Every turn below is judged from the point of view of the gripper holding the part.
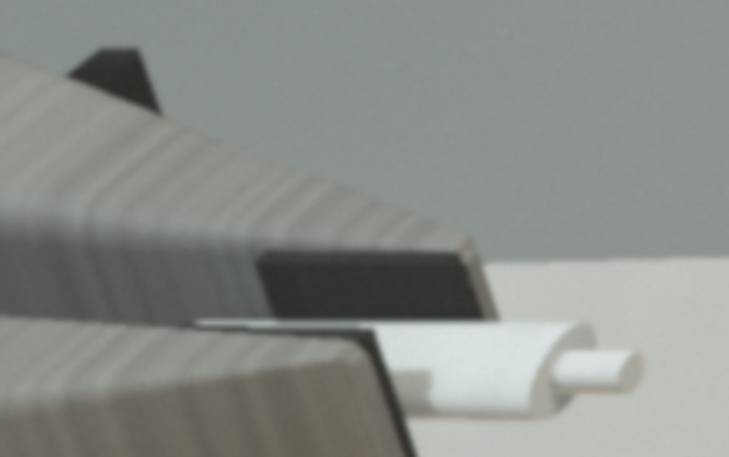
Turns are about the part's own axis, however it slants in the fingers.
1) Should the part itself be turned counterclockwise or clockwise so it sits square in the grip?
counterclockwise
